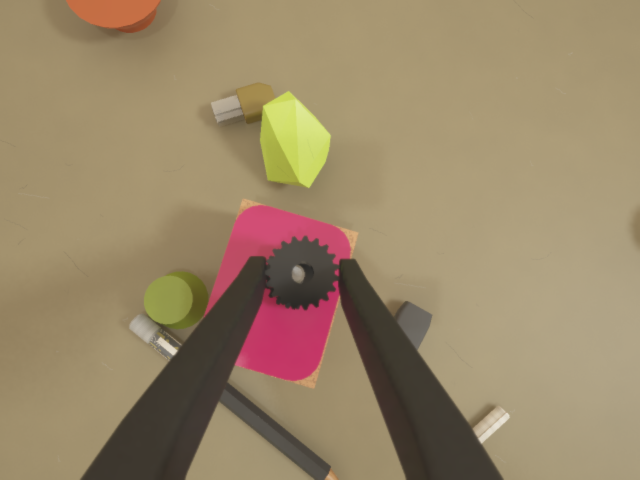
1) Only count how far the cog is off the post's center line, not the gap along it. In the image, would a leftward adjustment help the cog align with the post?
Yes
